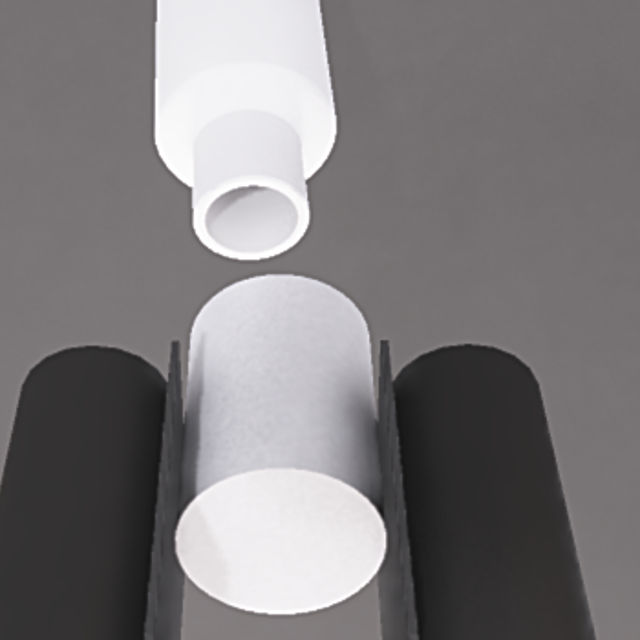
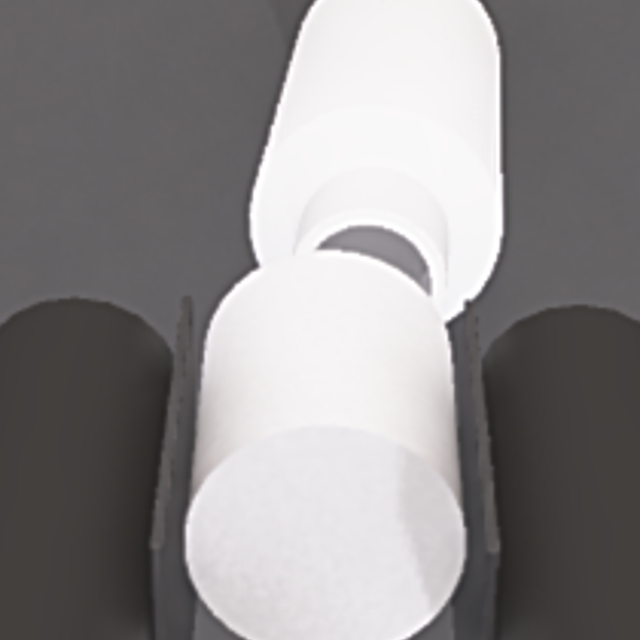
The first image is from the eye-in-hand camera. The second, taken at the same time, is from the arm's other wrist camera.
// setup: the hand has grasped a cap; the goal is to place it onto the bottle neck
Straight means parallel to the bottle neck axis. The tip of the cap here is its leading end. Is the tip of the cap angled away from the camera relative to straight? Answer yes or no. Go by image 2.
no
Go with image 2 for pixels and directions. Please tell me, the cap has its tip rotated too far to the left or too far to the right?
Too far to the left.
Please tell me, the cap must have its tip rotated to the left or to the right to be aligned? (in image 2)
To the right.
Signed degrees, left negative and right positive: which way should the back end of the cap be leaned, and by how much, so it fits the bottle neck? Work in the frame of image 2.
-4°
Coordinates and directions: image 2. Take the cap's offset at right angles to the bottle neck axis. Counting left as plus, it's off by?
2.1 mm
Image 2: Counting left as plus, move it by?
-2.1 mm
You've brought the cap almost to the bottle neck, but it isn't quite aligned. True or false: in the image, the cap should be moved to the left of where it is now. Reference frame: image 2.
False
